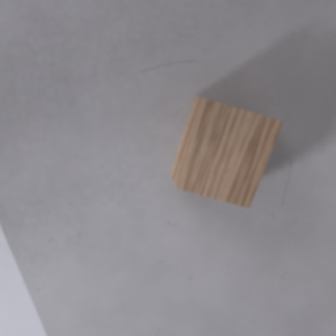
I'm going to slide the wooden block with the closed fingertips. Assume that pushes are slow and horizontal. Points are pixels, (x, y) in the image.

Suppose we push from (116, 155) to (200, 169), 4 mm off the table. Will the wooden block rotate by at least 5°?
Yes
